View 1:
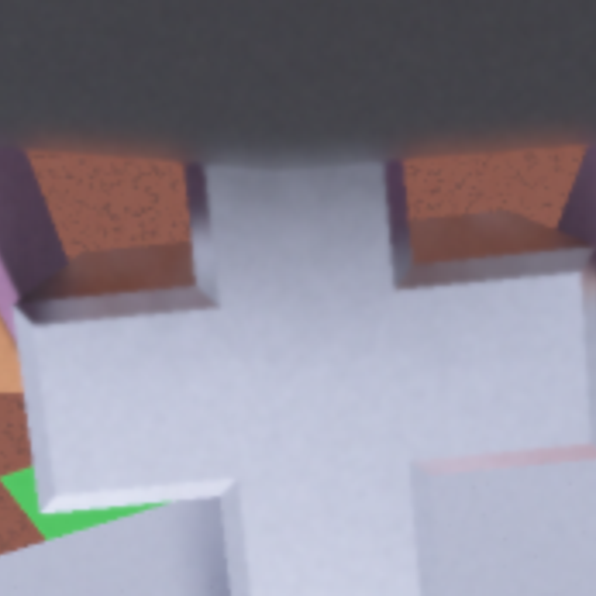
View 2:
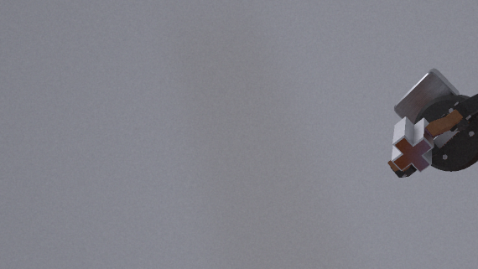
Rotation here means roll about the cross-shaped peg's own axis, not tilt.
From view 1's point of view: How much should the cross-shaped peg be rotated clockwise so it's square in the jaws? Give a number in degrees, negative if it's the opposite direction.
6

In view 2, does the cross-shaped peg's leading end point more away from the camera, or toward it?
toward
